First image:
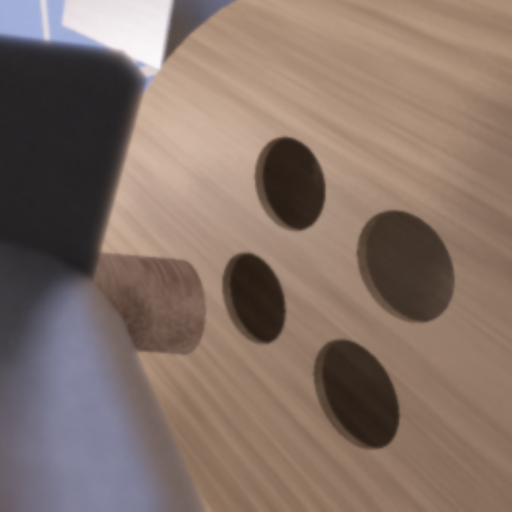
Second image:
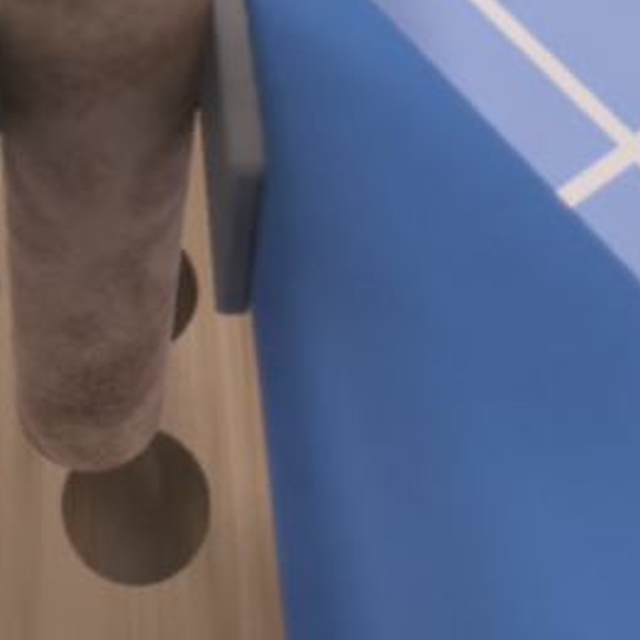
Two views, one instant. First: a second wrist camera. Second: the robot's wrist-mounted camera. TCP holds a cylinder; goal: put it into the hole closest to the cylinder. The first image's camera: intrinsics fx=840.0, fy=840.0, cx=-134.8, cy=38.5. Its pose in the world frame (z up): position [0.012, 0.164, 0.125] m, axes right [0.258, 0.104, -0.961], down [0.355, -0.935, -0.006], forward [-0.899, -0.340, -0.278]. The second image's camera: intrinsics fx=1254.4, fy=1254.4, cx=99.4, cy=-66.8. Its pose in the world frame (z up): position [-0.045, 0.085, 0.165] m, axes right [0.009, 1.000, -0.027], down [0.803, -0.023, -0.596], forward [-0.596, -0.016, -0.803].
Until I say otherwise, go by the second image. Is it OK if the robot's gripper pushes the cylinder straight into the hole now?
No. Swing the cylinder's tail end 3° left and 11° down in the image, pivoting on its leading end. Shift the cylinder 5 mm right. Then push it straight in.
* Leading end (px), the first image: (181, 306)
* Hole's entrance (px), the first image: (402, 265)
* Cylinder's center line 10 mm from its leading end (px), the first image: (123, 301)
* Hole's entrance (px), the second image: (136, 502)
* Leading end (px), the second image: (89, 397)
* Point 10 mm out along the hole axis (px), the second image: (135, 484)
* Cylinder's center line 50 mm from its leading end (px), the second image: (99, 69)
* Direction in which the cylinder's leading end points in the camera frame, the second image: [-0.02, 0.73, 0.68]
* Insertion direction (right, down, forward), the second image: [0.03, 0.60, 0.80]
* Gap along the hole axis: 44 mm
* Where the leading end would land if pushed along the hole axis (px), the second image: (100, 500)
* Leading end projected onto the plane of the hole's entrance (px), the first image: (392, 285)

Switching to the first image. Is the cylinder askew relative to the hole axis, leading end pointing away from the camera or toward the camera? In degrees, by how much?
Toward, 6°
